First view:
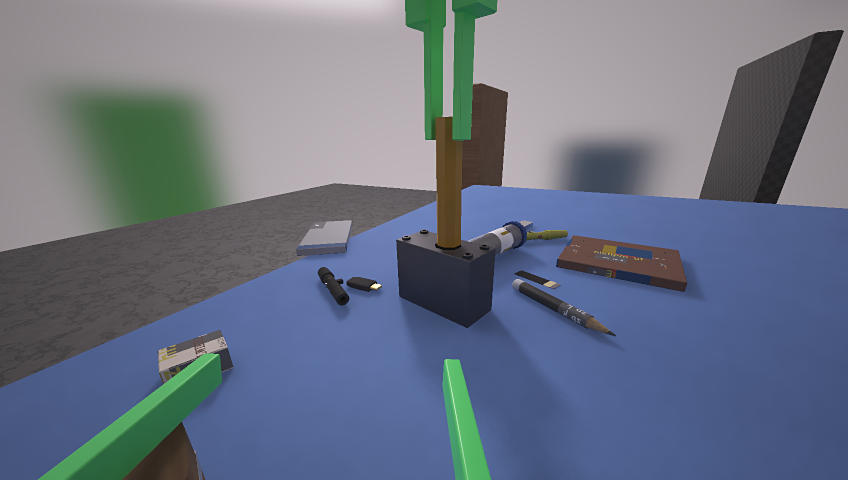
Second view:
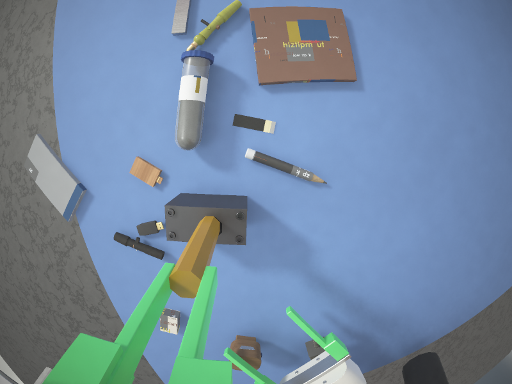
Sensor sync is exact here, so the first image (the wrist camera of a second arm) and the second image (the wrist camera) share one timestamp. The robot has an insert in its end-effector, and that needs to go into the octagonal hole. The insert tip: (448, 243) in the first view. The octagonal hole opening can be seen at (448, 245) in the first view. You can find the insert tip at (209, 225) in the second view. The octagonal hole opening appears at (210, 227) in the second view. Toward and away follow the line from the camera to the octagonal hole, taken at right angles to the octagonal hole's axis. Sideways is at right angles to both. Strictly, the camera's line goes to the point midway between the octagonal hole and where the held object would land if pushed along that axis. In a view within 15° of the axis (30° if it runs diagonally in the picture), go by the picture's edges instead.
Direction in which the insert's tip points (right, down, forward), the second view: [-0.04, -0.21, 0.98]
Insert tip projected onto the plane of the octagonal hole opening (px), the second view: (210, 225)
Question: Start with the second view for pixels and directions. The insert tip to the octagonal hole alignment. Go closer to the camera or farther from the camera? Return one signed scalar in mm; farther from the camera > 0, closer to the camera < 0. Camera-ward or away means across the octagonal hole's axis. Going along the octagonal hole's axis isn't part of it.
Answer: 1.2
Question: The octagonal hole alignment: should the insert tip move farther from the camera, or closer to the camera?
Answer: Farther
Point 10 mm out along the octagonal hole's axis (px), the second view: (208, 231)
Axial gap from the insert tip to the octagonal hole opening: 0.9 mm
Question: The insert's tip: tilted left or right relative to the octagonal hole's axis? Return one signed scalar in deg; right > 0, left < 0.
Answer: -0.4
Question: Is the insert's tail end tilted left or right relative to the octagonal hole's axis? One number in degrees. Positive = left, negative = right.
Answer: -0.4
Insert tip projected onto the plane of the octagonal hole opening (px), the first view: (448, 244)
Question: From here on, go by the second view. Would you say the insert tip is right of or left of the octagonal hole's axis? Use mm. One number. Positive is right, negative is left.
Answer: -1.2
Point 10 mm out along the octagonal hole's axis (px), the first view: (448, 232)
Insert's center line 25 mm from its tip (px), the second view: (204, 238)
